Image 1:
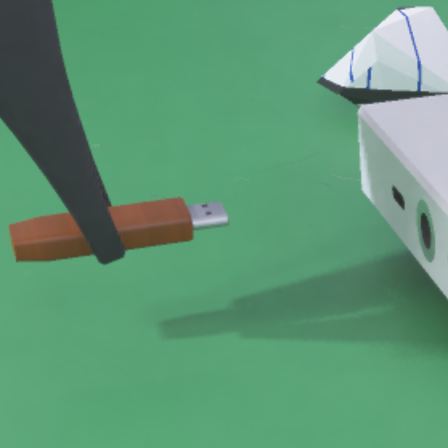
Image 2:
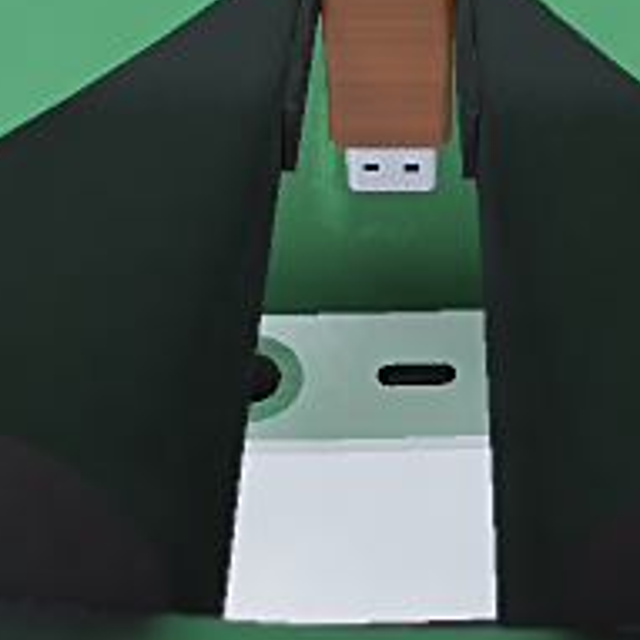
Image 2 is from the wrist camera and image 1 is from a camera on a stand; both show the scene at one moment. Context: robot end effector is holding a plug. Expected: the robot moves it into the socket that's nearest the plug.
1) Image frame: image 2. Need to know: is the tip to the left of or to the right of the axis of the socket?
Left
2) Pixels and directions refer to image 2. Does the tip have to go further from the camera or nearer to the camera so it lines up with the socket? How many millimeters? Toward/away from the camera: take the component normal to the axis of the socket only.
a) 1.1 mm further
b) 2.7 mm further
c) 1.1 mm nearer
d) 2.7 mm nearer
b
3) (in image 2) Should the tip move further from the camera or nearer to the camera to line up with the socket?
Further
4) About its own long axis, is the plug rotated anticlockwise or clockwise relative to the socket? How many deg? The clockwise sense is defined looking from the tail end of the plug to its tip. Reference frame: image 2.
Clockwise, 2 degrees
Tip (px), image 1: (224, 213)
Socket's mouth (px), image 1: (398, 197)
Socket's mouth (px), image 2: (416, 374)
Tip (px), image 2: (392, 182)
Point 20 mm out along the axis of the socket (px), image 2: (414, 261)
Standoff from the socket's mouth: 34.7 mm
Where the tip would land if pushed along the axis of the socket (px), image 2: (399, 394)
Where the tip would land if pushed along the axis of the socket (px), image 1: (400, 188)
